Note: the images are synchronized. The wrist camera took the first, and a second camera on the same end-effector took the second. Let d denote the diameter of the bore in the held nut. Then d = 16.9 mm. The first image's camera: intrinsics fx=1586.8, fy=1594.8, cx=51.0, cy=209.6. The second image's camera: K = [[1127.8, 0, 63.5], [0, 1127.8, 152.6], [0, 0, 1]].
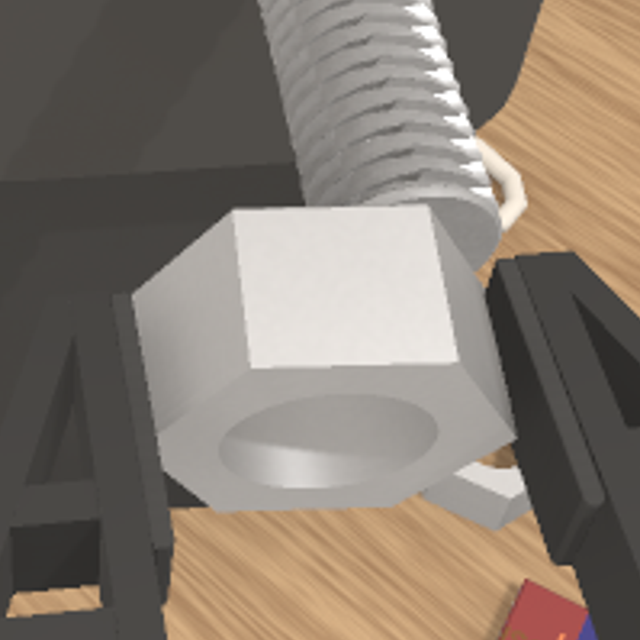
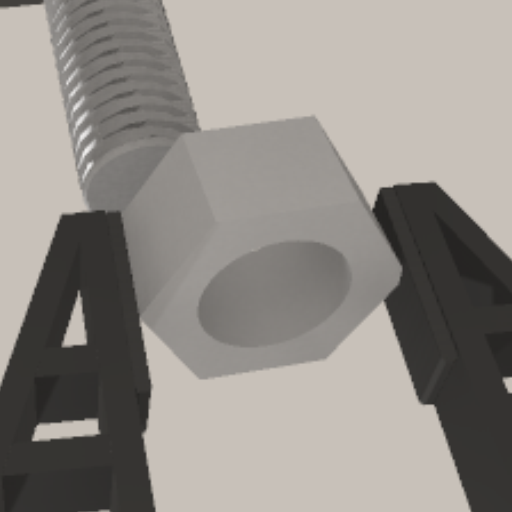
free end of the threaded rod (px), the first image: (411, 250)
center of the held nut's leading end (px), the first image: (306, 291)
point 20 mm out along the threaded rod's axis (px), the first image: (469, 461)
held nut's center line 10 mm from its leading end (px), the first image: (321, 401)
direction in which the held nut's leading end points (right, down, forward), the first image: [-0.03, -0.83, 0.55]
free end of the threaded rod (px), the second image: (148, 188)
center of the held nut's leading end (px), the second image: (237, 207)
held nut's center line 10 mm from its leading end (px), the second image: (264, 271)
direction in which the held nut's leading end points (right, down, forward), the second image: [-0.18, -0.66, 0.73]
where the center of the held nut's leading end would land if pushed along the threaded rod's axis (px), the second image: (230, 182)
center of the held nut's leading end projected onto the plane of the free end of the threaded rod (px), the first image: (298, 254)
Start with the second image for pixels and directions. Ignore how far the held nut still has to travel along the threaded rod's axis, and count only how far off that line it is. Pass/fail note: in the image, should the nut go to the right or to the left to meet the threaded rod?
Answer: To the left
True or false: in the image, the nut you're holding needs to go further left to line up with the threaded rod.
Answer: True
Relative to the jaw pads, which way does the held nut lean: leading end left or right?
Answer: left
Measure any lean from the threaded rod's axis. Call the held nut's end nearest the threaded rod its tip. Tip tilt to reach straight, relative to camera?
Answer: 3.7° toward the camera.
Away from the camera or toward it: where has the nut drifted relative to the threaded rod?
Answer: Away from it
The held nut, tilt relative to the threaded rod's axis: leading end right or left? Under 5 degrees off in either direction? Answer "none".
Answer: none
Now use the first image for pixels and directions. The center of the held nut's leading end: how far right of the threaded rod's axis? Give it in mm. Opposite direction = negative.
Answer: -9.2
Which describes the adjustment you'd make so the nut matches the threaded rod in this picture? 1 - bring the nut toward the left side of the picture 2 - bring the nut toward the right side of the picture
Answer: 2
